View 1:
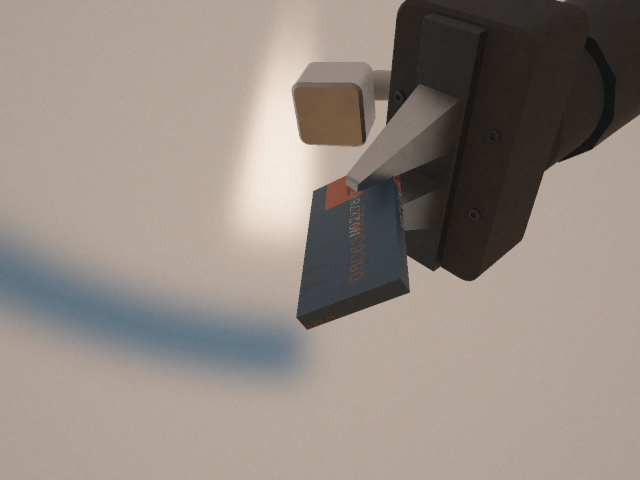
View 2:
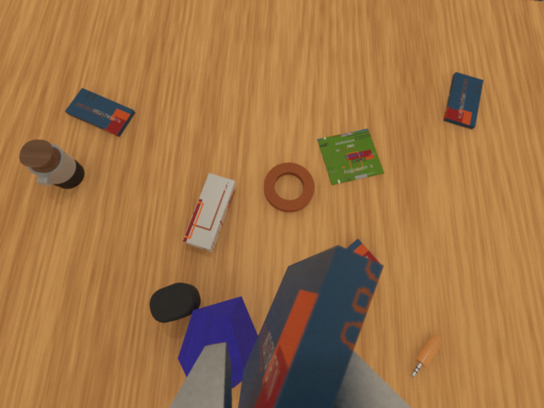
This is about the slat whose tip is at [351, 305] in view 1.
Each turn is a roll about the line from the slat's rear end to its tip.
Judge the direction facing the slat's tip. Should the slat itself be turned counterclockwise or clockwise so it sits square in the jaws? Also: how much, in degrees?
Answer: clockwise, 32 deg

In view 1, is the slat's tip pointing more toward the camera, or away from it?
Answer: toward

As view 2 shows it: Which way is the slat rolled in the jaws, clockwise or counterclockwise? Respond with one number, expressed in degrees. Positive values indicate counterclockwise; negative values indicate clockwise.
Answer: -32

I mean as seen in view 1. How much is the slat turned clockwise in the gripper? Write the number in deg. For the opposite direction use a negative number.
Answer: -32

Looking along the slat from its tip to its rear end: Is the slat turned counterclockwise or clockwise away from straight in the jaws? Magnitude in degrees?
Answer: counterclockwise, 32 deg
